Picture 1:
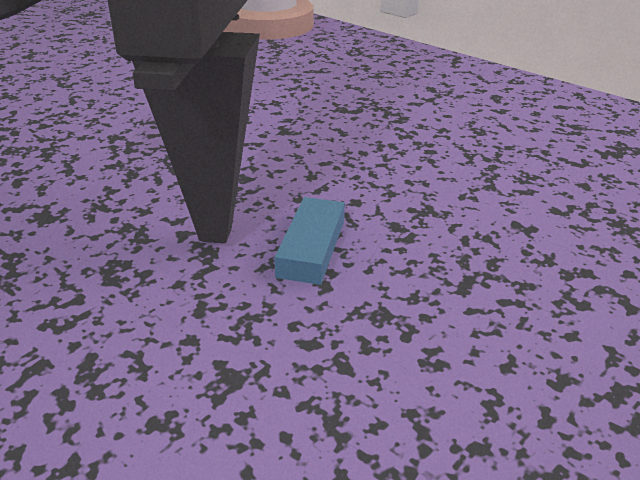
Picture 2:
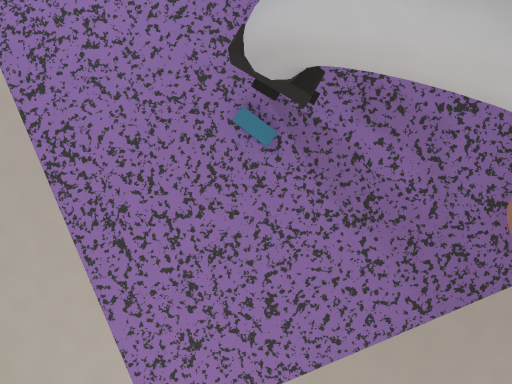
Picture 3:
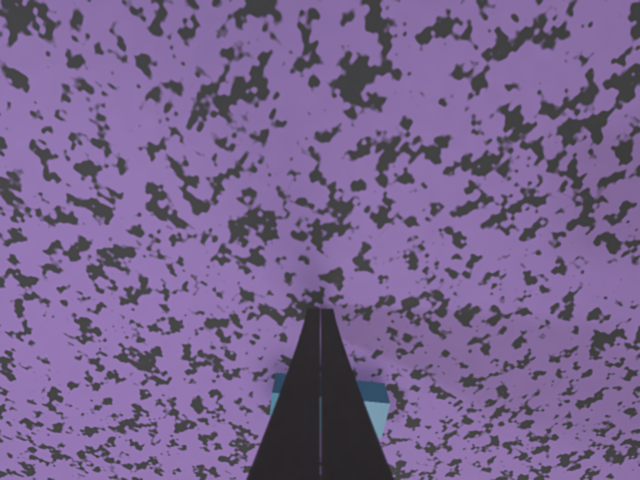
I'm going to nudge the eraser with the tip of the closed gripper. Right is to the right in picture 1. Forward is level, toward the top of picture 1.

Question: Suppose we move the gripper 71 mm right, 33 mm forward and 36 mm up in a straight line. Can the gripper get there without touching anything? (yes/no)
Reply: yes
